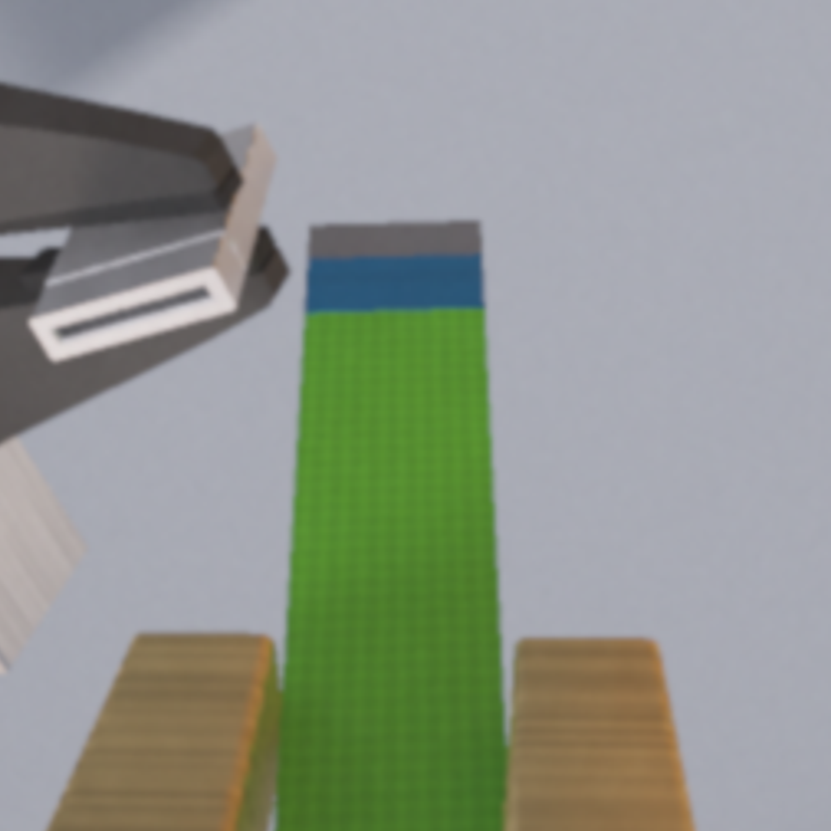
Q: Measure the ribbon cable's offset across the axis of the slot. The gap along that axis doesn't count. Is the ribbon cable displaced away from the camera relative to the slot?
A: No

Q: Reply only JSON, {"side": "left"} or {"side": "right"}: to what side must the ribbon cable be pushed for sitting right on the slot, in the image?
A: {"side": "left"}

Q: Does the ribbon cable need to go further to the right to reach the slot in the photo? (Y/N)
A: N

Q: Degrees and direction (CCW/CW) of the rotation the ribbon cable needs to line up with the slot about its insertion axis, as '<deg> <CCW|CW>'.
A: 21 CCW

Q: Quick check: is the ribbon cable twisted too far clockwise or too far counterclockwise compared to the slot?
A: clockwise

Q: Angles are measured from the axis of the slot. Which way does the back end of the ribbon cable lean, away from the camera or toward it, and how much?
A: Away from the camera, 5 degrees.

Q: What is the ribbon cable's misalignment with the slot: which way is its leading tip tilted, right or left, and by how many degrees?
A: Left, 7 degrees

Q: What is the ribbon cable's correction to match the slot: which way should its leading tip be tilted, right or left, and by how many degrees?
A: Right, 7 degrees
